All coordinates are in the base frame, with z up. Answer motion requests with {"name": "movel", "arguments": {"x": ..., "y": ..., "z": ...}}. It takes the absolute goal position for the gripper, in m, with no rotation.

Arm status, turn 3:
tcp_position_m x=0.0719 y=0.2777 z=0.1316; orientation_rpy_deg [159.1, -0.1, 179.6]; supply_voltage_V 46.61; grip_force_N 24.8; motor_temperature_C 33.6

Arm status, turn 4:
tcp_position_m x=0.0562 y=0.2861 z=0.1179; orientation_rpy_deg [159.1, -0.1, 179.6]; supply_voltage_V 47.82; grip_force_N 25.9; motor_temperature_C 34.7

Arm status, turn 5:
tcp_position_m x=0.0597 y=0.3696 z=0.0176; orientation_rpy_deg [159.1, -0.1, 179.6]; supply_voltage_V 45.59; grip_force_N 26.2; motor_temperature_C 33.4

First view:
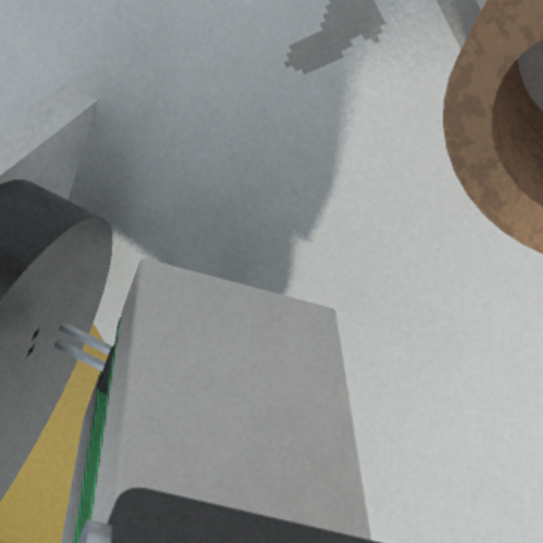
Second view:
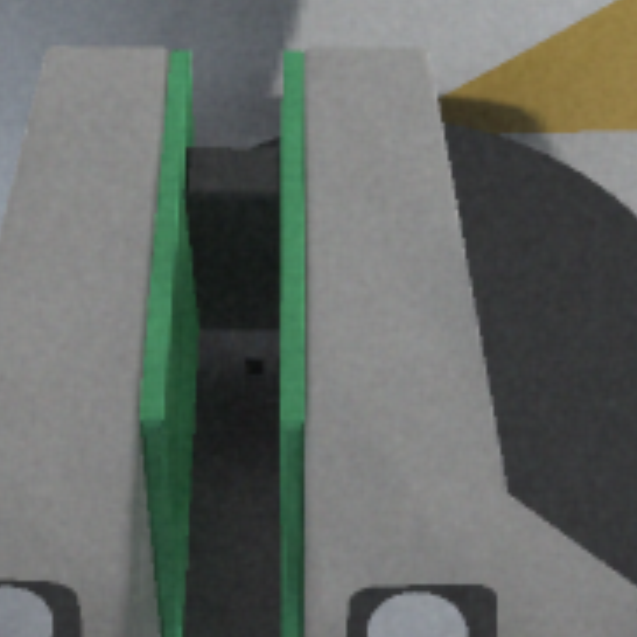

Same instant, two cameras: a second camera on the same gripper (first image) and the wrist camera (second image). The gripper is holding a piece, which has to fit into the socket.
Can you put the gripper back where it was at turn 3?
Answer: {"name": "movel", "arguments": {"x": 0.0719, "y": 0.2777, "z": 0.1316}}

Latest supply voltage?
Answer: 45.59 V
